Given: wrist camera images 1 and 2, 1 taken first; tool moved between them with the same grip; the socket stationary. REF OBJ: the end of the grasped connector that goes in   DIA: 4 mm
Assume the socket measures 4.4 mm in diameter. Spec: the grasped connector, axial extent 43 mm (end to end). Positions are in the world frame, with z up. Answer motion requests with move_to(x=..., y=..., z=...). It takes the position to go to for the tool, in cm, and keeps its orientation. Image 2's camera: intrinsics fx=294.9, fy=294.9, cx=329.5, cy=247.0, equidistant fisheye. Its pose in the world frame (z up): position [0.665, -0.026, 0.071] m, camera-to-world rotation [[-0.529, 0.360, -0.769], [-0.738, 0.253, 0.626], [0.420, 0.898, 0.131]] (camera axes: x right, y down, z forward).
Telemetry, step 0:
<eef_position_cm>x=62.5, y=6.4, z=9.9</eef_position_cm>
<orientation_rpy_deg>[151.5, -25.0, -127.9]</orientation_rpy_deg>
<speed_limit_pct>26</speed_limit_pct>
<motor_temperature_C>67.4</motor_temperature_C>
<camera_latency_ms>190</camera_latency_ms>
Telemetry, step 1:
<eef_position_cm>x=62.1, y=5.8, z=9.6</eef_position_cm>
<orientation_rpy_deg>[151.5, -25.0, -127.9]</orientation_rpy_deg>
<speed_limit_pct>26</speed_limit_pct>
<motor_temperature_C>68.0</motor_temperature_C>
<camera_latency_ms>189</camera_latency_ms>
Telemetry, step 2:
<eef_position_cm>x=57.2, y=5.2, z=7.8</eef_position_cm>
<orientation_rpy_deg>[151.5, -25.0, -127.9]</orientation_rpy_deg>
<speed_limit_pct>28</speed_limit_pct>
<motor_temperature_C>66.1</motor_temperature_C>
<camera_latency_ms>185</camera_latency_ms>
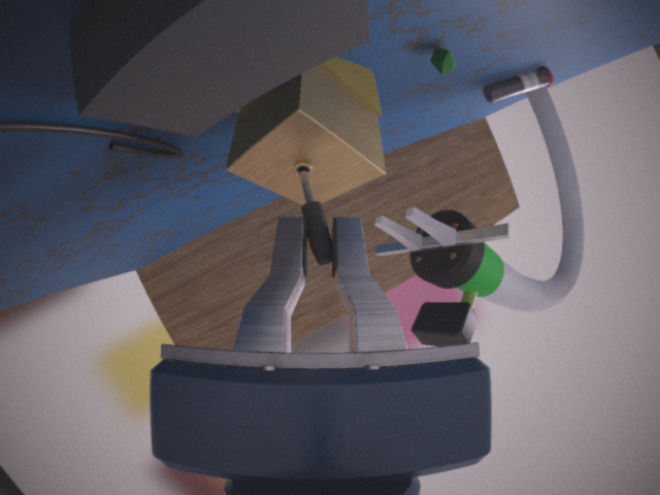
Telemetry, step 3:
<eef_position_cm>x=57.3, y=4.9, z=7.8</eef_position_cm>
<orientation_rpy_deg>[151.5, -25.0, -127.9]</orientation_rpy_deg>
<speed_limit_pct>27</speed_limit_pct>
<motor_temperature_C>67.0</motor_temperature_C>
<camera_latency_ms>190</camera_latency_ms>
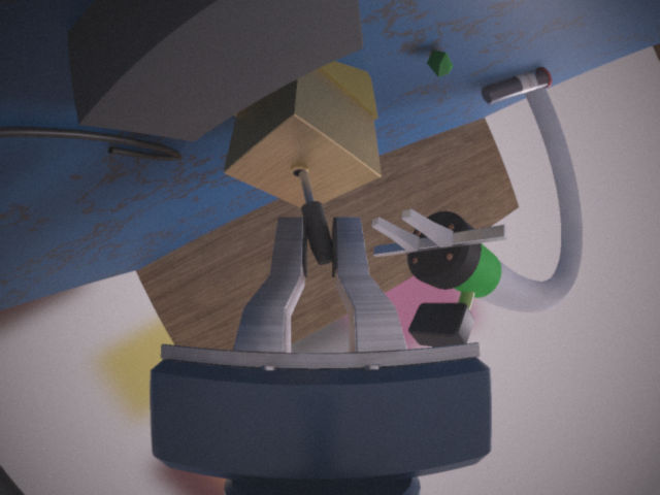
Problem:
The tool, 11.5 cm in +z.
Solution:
move_to(x=57.3, y=4.9, z=19.3)
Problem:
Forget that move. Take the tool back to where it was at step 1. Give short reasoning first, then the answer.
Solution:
Now at x=57.3, y=4.9, z=7.8
Move by x=4.8, y=0.9, z=1.8
x: 57.3 + 4.8 = 62.1
y: 4.9 + 0.9 = 5.8
z: 7.8 + 1.8 = 9.6
Final answer: move_to(x=62.1, y=5.8, z=9.6)
